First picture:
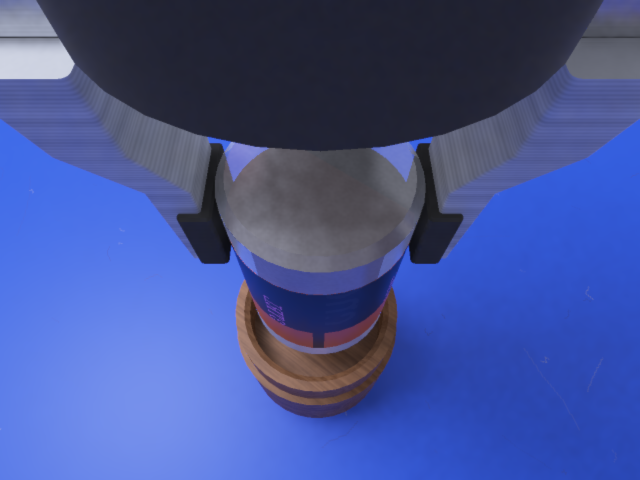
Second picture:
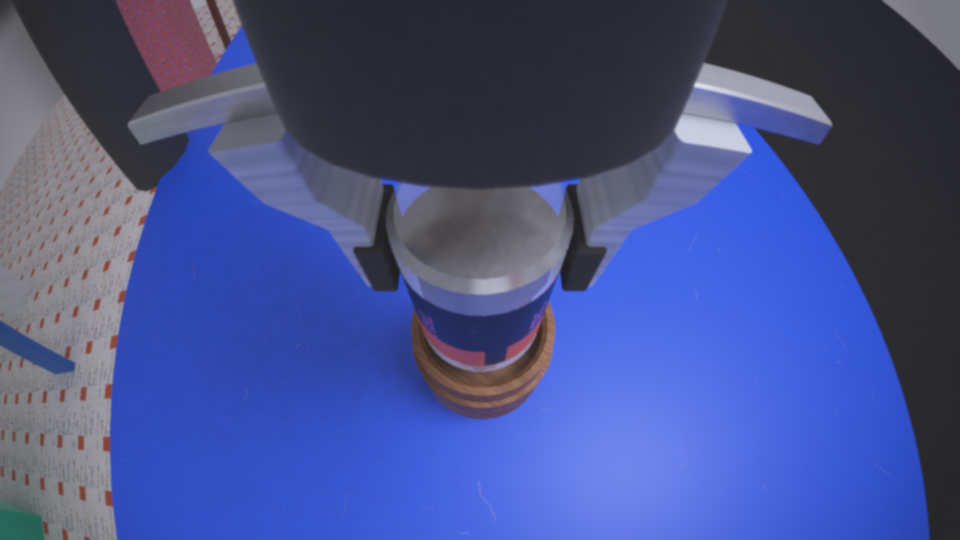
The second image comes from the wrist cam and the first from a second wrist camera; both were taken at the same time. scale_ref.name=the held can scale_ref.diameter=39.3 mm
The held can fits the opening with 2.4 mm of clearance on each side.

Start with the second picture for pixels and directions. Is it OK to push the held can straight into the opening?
Yes. It's lined up and straight, so slide it straight in.
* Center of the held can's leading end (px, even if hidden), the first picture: (319, 291)
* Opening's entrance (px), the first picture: (316, 306)
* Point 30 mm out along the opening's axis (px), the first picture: (315, 267)
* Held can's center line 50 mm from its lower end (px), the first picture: (320, 199)
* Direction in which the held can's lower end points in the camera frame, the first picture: [0.00, 0.49, 0.87]
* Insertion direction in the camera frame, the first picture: [0.00, 0.49, 0.87]
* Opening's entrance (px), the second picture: (483, 323)
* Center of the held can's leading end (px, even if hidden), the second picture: (480, 316)
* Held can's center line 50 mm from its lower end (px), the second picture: (479, 229)
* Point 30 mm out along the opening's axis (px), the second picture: (483, 286)
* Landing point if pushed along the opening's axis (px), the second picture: (480, 327)
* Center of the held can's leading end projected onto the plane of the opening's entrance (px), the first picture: (319, 302)
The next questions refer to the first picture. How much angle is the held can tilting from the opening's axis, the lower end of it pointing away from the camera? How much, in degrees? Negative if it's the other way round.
0
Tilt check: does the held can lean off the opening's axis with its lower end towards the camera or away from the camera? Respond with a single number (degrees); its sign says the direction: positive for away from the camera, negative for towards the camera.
0
